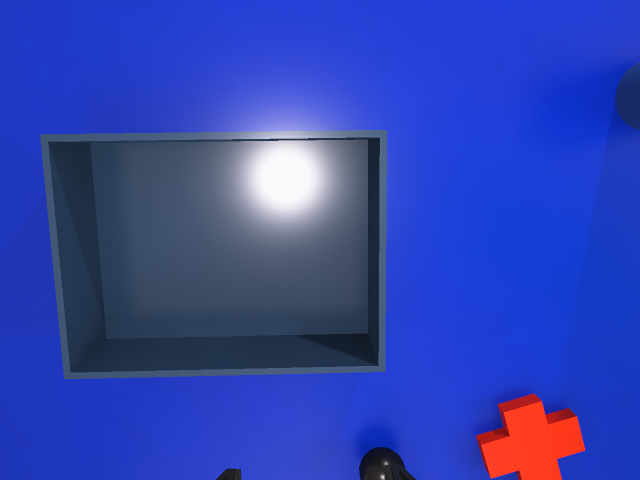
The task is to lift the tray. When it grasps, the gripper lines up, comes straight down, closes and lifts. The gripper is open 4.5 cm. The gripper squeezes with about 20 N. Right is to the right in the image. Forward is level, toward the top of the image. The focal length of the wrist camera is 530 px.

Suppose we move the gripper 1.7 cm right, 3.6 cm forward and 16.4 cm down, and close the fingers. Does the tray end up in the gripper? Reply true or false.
false
